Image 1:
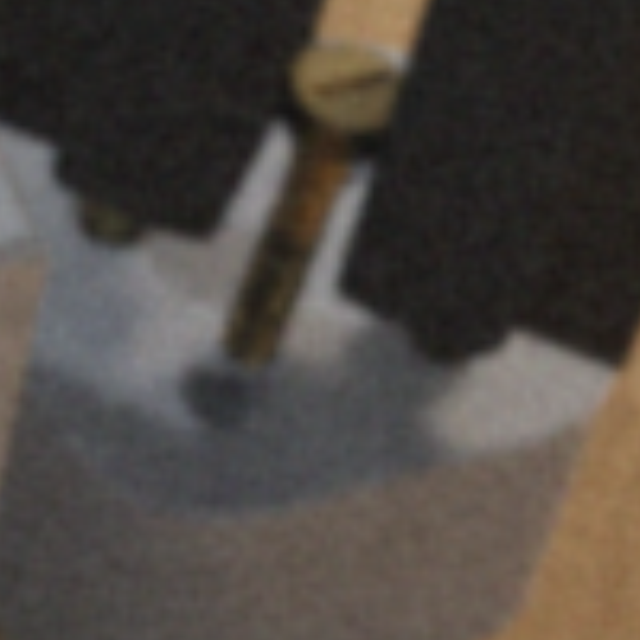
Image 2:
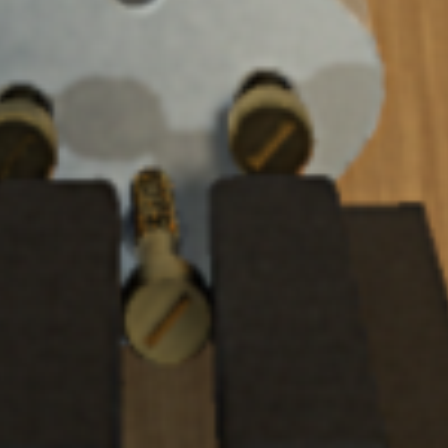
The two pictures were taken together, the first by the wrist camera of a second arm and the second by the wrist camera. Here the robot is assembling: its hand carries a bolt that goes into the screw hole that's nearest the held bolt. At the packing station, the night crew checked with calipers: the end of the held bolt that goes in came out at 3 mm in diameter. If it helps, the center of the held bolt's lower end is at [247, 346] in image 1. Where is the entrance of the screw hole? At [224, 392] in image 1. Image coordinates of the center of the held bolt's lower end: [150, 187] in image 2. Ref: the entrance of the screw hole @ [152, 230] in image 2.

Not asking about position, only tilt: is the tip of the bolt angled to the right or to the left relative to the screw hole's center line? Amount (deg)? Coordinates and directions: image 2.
4° left
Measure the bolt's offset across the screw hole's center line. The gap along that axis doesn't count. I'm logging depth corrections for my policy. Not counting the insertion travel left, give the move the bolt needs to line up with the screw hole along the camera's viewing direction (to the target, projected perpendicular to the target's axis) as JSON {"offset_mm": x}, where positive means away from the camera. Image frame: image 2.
{"offset_mm": 3.0}
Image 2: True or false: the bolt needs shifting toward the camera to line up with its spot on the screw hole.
False
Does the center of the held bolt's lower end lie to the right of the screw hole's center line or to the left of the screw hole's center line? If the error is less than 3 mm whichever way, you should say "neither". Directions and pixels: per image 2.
neither
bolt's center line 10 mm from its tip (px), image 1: [302, 209]
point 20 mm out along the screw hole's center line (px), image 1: [309, 100]
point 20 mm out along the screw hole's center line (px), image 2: [150, 382]
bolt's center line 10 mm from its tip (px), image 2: [159, 254]
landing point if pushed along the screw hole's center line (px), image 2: [151, 185]
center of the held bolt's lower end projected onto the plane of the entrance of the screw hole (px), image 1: [247, 349]
